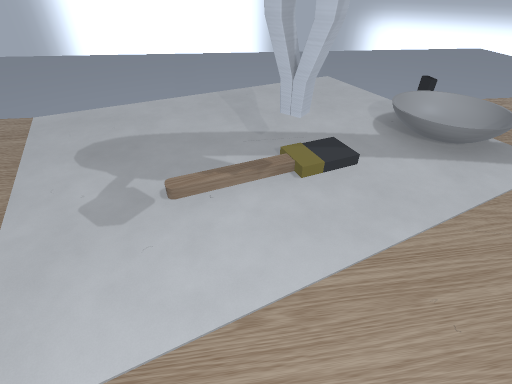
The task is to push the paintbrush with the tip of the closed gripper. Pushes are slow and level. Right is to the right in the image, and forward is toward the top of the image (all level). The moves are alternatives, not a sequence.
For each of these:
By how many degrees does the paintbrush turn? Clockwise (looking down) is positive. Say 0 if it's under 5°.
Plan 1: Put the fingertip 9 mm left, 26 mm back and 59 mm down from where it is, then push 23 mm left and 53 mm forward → 28
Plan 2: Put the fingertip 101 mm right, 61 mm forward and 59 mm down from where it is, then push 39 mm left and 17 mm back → 0
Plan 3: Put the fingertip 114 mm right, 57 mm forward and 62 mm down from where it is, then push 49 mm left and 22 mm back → 0
